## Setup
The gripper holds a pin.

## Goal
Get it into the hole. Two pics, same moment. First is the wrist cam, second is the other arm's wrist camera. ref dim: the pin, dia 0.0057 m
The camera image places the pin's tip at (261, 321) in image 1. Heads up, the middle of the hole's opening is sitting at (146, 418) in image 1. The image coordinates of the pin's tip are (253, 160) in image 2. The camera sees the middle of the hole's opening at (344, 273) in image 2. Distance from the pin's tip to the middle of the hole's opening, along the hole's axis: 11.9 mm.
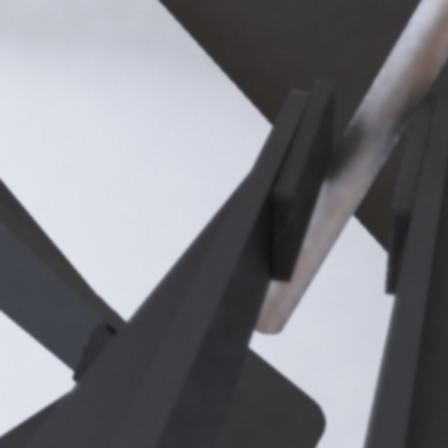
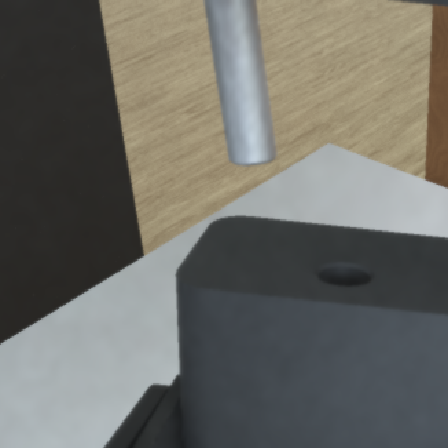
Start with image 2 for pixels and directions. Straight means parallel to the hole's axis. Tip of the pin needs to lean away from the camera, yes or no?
Yes
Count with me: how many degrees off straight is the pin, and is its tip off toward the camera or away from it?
3 degrees, toward the camera.
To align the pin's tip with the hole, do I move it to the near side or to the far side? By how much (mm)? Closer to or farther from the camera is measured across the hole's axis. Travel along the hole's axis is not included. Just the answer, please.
5.2 mm to the near side
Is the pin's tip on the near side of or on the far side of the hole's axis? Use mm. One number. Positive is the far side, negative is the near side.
5.2
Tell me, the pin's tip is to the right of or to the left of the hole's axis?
Left
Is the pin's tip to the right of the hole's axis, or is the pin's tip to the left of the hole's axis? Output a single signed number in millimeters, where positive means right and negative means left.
-11.2
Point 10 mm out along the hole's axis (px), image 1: (171, 360)
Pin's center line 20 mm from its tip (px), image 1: (337, 193)
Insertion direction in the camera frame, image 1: [-0.42, 0.80, 0.44]
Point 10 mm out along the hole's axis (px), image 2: (348, 195)
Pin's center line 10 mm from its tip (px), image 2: (240, 73)
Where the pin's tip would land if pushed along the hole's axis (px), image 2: (253, 253)
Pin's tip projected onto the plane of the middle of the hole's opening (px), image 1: (229, 387)
